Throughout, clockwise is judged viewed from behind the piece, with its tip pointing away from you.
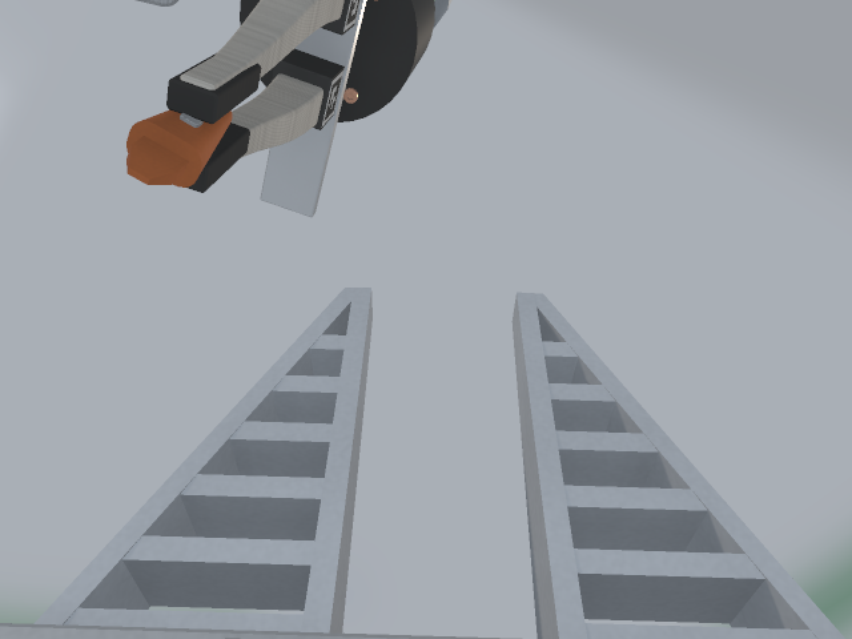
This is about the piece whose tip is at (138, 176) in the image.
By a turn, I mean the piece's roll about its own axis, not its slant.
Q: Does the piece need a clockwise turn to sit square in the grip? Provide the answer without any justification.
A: Yes
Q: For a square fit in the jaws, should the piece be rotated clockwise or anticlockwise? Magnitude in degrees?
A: 13° clockwise
